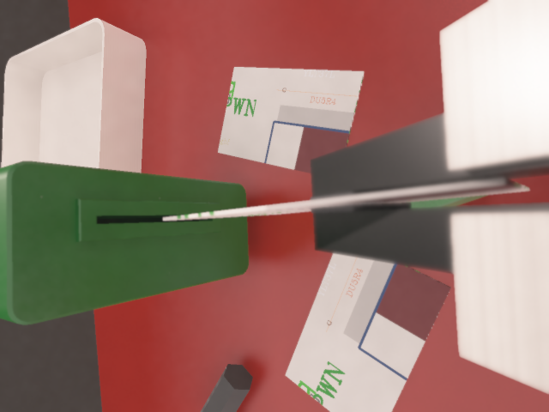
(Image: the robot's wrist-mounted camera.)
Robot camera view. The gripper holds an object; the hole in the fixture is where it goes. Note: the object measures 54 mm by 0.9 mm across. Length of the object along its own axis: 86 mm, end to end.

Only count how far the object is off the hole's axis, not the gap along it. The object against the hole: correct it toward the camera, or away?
toward the camera
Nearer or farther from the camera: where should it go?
nearer
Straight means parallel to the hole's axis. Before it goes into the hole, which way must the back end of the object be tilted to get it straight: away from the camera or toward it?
The back end must be tilted 5° away from the camera.
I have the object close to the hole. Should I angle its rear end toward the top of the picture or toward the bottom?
Bottom
